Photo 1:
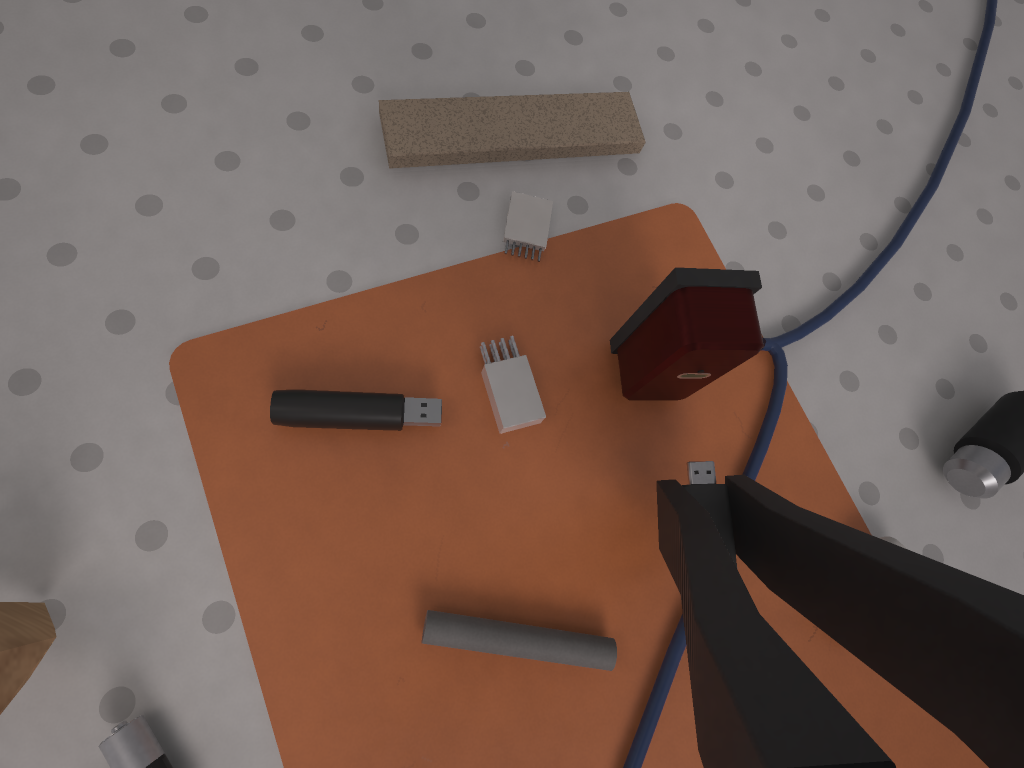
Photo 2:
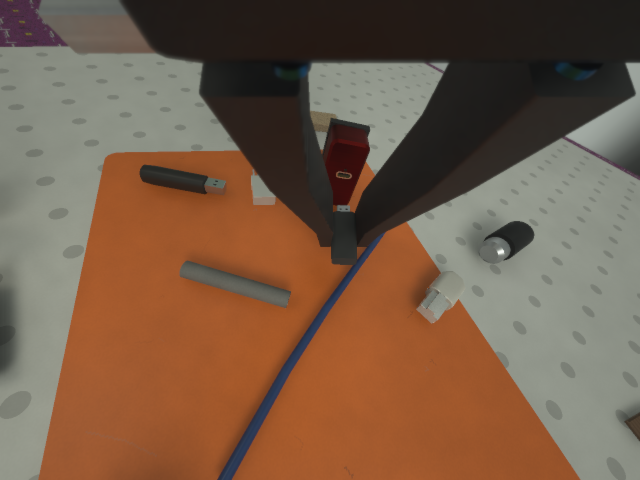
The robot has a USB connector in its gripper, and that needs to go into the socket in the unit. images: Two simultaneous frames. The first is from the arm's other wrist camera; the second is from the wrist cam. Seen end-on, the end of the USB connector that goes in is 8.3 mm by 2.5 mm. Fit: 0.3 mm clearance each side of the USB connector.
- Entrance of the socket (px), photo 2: [343, 175]
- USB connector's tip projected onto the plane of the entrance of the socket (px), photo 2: [341, 178]
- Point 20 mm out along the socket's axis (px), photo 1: [704, 438]
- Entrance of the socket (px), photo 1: [694, 375]
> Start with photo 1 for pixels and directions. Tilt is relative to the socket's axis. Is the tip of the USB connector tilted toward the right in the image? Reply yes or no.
yes
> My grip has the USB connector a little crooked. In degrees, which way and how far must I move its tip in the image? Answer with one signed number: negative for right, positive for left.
3.0°
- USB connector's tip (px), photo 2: [343, 206]
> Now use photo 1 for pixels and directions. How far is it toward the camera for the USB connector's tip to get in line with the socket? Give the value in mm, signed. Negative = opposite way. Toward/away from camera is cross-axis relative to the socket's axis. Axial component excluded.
+2
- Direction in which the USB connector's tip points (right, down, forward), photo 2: [0.04, -0.82, 0.57]
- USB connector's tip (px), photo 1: [700, 461]
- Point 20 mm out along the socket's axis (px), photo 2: [345, 195]
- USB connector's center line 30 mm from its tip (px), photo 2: [343, 247]
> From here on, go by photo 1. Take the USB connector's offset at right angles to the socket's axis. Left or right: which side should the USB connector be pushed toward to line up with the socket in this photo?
right
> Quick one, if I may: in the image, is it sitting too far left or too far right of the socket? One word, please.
left
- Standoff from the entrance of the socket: 27 mm
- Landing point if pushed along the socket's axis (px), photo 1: [687, 378]
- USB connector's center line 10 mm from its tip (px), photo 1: [703, 495]
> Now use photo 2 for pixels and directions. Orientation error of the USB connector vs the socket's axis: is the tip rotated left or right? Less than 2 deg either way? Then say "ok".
Right
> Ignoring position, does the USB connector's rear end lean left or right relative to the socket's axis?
Left
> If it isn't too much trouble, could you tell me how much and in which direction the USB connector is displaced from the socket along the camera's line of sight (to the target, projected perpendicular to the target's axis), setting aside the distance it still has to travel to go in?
3 mm away from the camera
